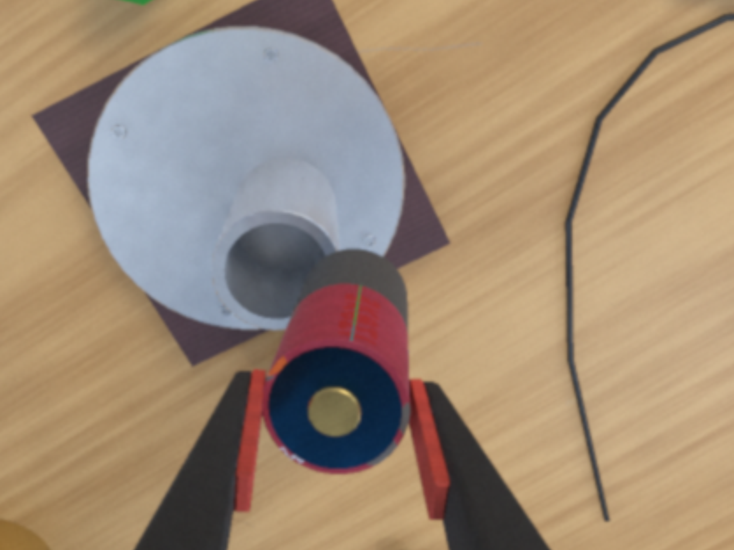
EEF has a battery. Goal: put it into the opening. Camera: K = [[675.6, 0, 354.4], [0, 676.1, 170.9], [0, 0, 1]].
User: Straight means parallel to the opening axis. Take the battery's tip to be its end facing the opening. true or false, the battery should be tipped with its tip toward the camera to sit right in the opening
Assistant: true
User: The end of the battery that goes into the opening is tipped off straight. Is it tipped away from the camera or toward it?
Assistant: away
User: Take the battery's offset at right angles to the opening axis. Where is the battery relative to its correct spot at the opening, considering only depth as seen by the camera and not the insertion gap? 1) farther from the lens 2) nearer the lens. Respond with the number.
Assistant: 1
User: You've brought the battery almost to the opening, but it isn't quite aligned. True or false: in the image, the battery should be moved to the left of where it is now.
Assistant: True
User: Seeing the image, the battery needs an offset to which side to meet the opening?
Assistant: The left
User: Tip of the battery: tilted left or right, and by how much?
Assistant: Right by 7°
